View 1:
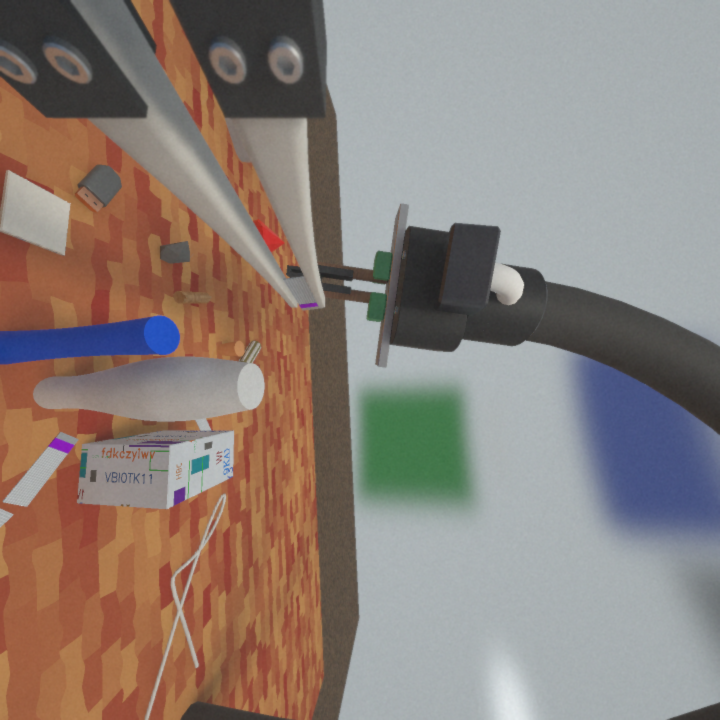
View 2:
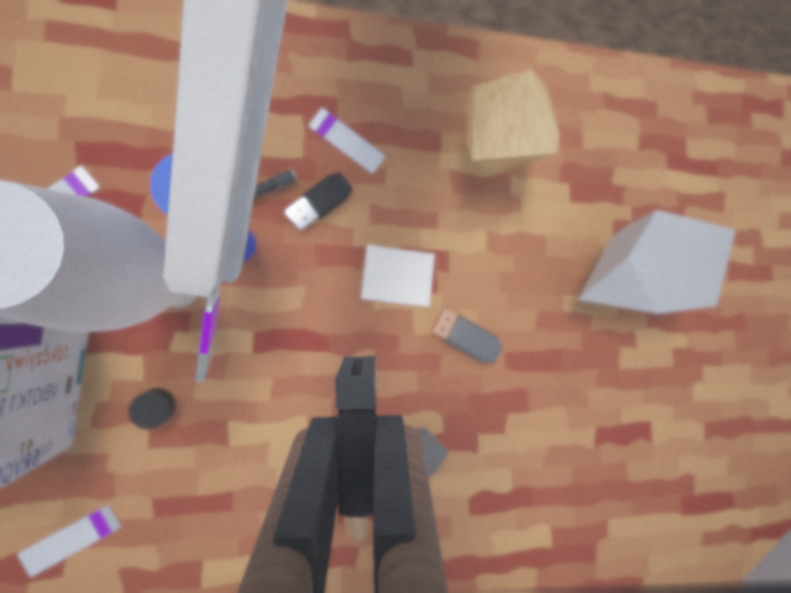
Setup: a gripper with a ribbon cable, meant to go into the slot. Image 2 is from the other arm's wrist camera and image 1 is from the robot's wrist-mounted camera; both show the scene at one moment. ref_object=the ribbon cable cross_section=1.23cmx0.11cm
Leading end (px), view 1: [312, 308]
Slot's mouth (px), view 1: [299, 271]
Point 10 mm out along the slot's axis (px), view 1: [294, 266]
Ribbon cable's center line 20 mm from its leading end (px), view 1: [305, 296]
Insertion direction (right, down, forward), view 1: [0.09, -0.03, 1.00]
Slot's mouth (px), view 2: [357, 366]
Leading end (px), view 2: [204, 367]
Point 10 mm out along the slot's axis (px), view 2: [356, 310]
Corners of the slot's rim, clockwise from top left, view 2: [354, 358], [363, 358], [360, 374], [350, 375]
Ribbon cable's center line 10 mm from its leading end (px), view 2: [213, 303]
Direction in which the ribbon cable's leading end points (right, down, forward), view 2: [-0.18, 0.98, 0.13]
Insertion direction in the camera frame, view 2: [0.01, 1.00, 0.07]
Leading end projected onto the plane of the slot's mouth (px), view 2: [205, 386]
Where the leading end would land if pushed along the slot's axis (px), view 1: [313, 309]
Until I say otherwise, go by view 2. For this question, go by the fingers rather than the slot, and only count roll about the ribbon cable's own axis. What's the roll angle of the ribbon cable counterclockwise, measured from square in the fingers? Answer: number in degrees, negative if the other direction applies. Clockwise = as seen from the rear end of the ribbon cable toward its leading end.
7.1
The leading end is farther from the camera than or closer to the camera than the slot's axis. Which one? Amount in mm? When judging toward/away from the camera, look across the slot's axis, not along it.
6.8 mm closer
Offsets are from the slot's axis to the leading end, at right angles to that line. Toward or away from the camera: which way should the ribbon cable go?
Away from the camera
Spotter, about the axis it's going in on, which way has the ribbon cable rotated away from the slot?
Counterclockwise
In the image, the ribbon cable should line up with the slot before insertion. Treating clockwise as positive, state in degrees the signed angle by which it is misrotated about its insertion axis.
-15.3°
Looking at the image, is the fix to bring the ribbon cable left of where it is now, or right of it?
The fix is to bring it right.
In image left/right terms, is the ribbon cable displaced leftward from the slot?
Yes
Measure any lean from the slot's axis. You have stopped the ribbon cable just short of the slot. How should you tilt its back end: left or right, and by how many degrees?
Left, 10.0°
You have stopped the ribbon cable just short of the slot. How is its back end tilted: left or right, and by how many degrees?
Right, 10.0°
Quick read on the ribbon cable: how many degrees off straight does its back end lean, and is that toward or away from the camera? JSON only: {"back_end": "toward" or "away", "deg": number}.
{"back_end": "toward", "deg": 5.8}
